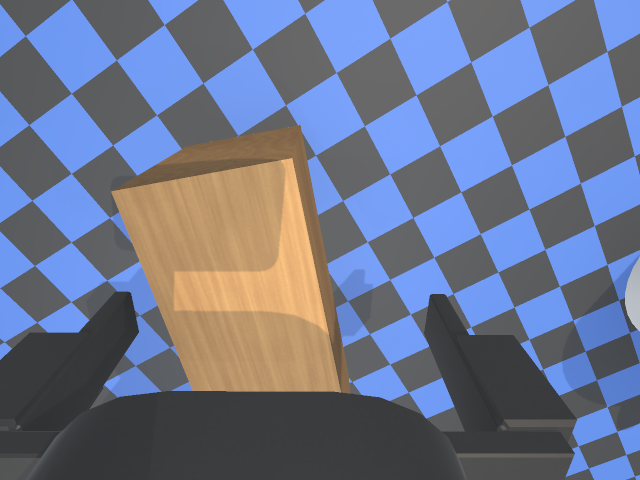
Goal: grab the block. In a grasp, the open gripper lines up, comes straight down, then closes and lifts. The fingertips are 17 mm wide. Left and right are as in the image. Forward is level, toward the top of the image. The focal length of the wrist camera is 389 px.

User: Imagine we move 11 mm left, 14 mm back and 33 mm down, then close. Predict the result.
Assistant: It's held firmly, and lifts cleanly.
